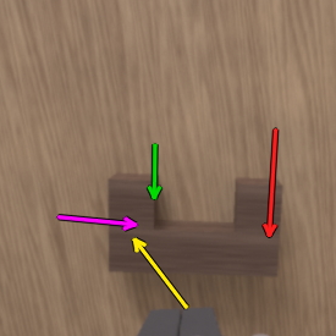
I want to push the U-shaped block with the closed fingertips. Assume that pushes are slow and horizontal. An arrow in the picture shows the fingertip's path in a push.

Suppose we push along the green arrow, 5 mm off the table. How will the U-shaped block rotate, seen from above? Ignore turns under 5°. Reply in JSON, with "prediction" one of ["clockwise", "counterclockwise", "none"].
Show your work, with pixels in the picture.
The push goes from (155, 145) to (154, 197).
In the picture, it goes mostly down.
The center of mass is at (195, 230).
The push's line passes left of the center of mass.
Pushing down, left of the center of mass, turns it counterclockwise.
Answer: {"prediction": "counterclockwise"}
